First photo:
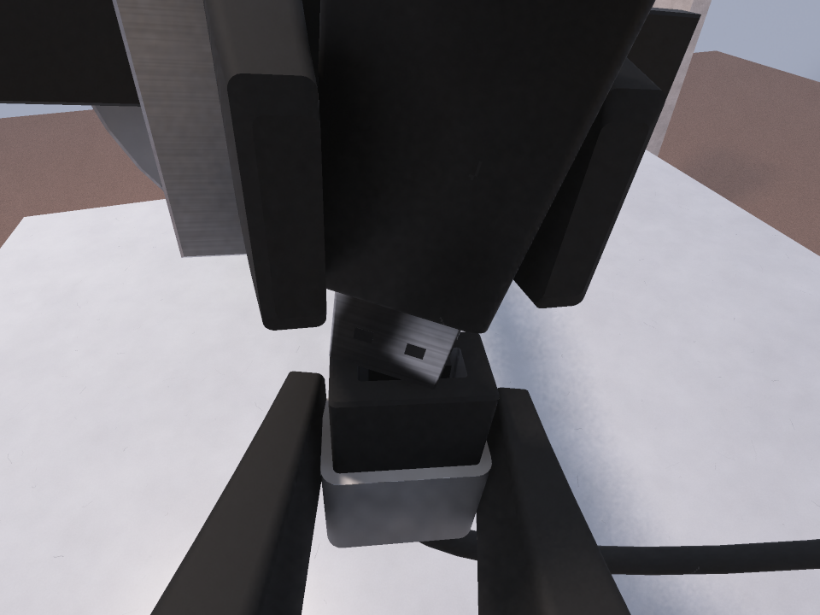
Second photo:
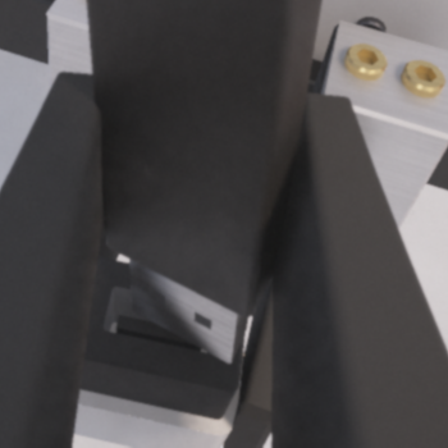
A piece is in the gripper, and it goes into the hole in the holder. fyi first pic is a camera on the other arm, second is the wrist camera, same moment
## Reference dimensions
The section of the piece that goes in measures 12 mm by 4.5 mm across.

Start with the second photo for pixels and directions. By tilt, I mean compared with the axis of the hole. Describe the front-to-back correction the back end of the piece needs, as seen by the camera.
Leaning toward the camera
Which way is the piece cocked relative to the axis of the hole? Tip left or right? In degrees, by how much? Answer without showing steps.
Right, 6.0°
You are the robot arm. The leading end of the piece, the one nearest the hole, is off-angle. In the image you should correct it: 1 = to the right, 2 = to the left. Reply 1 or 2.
2
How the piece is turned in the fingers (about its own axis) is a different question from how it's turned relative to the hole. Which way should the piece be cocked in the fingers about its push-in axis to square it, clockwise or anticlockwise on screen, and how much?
anticlockwise, 25.4°
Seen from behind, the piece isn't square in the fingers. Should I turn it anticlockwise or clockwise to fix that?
anticlockwise
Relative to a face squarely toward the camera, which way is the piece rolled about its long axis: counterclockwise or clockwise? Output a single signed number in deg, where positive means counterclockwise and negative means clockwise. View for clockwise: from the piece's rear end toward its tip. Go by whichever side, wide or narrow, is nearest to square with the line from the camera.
-25.9
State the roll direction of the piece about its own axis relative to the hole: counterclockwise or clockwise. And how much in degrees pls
Clockwise, 18.7°
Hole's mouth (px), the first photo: (411, 363)
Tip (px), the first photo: (386, 358)
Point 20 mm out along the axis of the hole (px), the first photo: (427, 202)
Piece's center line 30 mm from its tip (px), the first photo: (457, 85)
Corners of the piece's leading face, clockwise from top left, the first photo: (341, 327), (442, 358), (434, 391), (327, 357)
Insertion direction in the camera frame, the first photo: [-0.07, 0.77, 0.64]
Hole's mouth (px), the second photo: (162, 319)
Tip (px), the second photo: (189, 319)
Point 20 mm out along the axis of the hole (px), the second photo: (176, 242)
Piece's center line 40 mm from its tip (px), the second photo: (200, 33)
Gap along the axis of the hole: 1.2 mm
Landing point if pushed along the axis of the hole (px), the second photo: (188, 322)
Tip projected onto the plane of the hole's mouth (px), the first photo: (386, 365)
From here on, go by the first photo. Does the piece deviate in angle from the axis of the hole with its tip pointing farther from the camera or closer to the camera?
Farther
